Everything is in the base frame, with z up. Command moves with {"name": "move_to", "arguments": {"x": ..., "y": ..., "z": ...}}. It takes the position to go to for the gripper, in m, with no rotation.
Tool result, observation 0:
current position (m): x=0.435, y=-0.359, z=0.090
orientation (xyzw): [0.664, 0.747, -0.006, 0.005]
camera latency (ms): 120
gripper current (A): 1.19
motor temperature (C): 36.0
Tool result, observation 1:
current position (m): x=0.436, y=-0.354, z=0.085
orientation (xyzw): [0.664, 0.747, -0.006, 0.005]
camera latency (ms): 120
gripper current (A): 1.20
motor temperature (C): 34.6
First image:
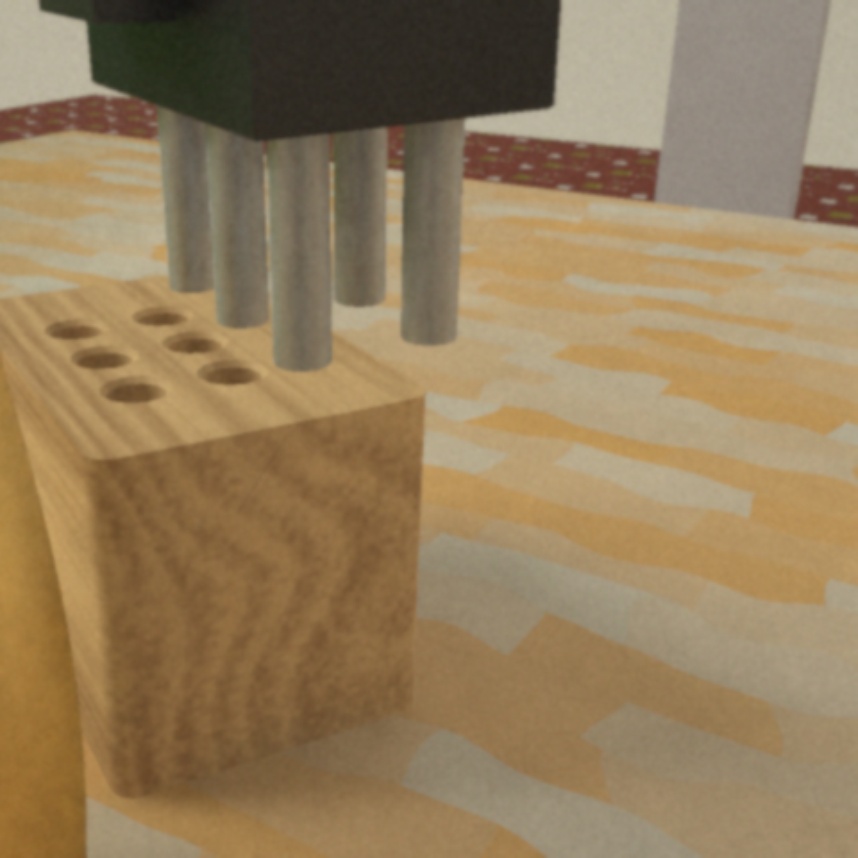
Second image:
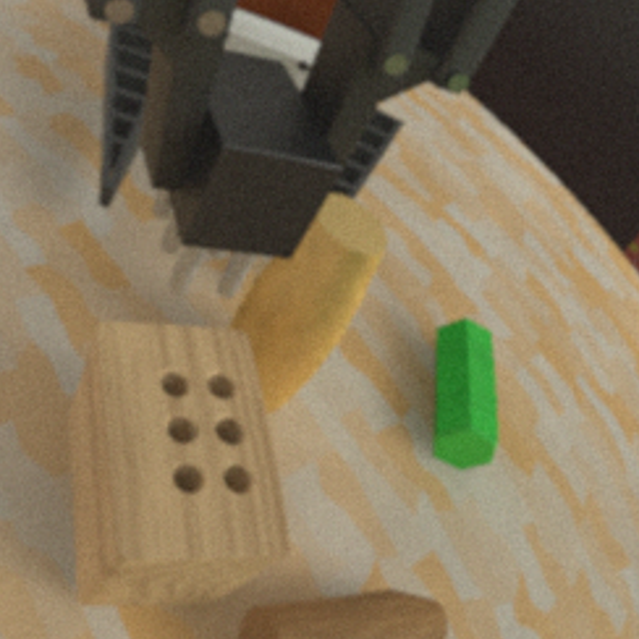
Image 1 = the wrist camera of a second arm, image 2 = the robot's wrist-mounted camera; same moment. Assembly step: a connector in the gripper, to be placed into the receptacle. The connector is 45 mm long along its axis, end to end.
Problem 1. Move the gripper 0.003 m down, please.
{"name": "move_to", "arguments": {"x": 0.436, "y": -0.354, "z": 0.082}}
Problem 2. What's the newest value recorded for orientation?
[0.664, 0.747, -0.006, 0.005]
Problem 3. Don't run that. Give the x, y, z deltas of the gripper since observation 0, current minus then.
x=0.001, y=0.005, z=-0.005
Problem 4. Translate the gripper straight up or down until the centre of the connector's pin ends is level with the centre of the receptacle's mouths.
{"name": "move_to", "arguments": {"x": 0.436, "y": -0.354, "z": 0.069}}
